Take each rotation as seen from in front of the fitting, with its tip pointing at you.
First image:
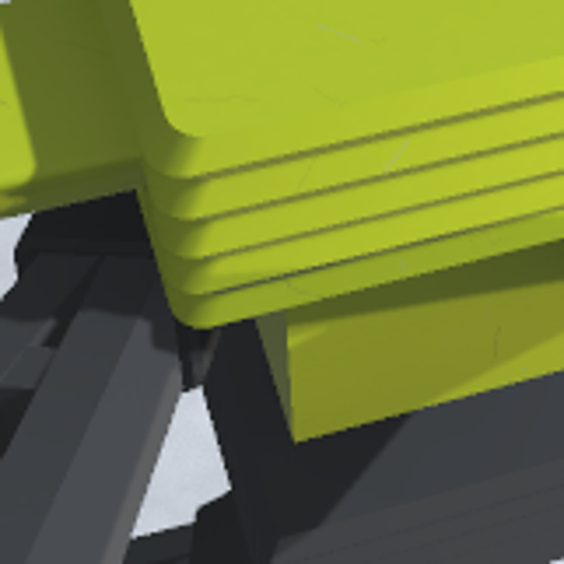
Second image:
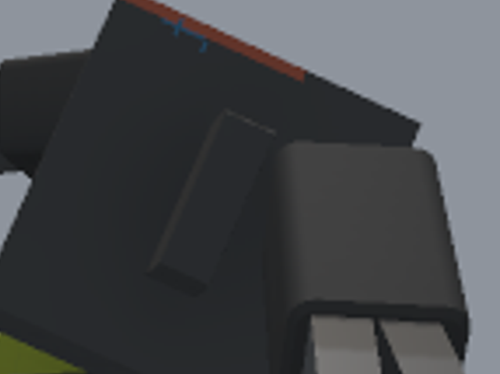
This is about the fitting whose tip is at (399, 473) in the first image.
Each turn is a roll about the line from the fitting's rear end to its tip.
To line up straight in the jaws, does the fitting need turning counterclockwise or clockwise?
counterclockwise
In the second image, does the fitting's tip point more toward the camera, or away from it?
toward
